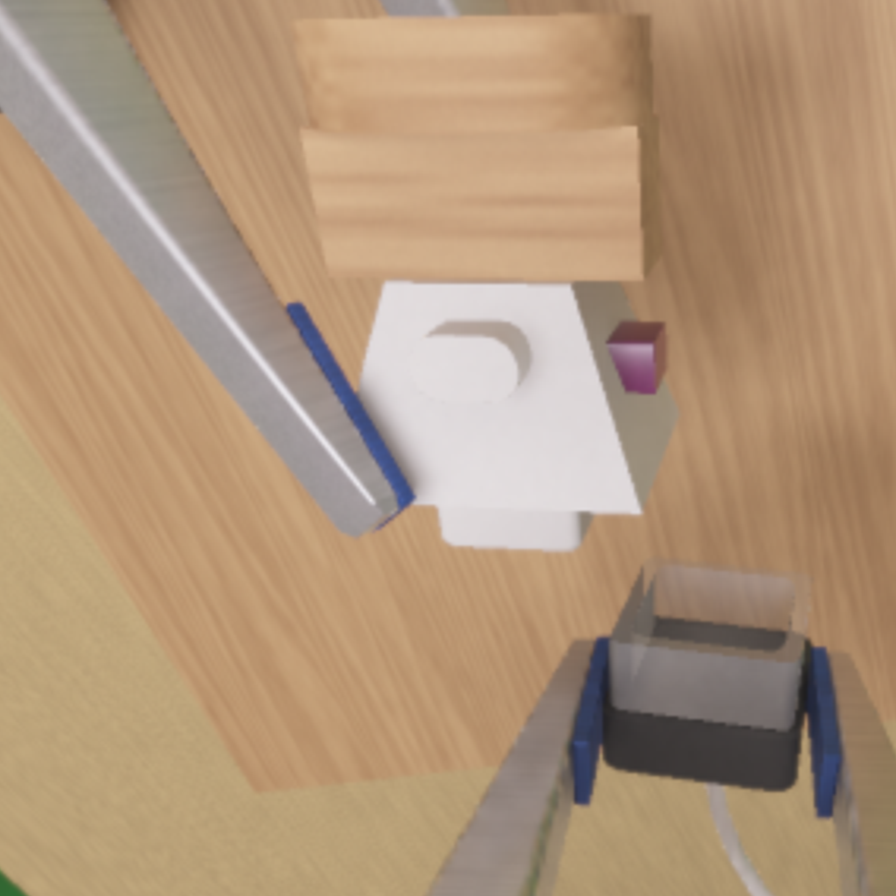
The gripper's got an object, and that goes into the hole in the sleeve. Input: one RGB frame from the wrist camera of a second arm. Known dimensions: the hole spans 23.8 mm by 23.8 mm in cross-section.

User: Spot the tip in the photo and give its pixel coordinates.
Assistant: (528, 519)
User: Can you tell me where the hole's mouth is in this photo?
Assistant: (716, 605)
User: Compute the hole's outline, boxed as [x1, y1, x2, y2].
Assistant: [627, 564, 796, 653]
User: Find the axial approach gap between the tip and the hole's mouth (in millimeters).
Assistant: 10.4 mm
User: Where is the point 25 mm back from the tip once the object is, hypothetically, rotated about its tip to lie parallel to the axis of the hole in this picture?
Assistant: (519, 364)
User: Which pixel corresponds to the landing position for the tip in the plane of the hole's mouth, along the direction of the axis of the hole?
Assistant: (531, 576)
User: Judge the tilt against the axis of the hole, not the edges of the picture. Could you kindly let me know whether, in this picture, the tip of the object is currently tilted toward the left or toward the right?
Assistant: The tip is tilted toward the right.
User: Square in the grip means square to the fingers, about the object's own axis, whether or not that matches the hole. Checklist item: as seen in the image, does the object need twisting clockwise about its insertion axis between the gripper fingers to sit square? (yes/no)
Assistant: Yes
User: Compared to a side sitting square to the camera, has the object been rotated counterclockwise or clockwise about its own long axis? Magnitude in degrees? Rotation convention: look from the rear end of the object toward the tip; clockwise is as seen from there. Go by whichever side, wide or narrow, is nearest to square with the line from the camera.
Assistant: Clockwise, 17.4°
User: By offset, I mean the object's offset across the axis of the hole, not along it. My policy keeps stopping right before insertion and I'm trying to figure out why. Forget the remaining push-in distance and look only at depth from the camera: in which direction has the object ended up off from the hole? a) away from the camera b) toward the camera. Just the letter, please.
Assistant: a
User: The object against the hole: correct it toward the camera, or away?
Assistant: toward the camera
